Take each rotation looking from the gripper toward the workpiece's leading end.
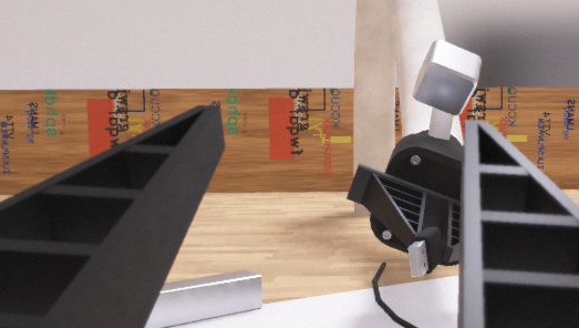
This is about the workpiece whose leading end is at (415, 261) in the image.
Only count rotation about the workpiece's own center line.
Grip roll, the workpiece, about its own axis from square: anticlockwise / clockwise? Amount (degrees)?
clockwise, 29°

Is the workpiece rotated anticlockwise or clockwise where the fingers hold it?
clockwise
